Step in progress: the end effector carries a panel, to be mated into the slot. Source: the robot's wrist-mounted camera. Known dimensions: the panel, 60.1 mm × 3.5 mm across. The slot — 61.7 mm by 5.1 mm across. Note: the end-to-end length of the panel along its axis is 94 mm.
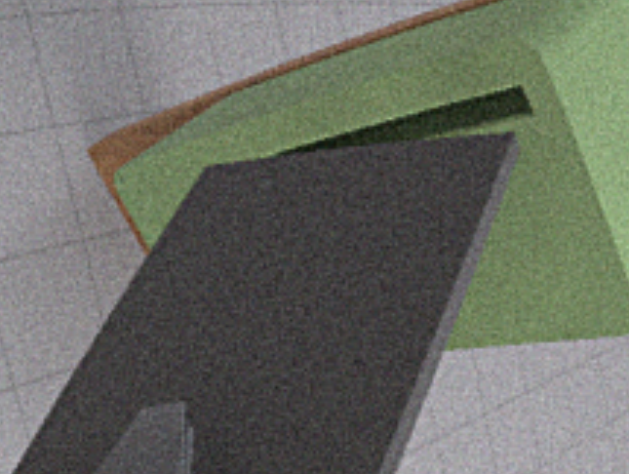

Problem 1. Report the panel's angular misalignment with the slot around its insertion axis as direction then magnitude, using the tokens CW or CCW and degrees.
CW 11
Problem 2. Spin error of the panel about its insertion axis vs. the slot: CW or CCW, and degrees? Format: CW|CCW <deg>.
CW 11
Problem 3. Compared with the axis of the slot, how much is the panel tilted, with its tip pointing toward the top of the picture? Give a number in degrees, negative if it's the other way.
16
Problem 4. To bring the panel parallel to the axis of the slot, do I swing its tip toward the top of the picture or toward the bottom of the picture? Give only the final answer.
down
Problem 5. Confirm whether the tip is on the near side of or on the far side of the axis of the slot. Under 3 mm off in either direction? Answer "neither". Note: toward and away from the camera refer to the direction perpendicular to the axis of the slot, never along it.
near side
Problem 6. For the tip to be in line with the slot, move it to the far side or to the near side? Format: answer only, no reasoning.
far side
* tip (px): [351, 155]
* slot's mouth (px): [384, 135]
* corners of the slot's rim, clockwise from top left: [263, 157], [519, 86], [531, 113], [275, 178]
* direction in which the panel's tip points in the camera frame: [0.38, -0.80, 0.46]
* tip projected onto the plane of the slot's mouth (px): [397, 118]
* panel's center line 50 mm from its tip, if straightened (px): [164, 307]
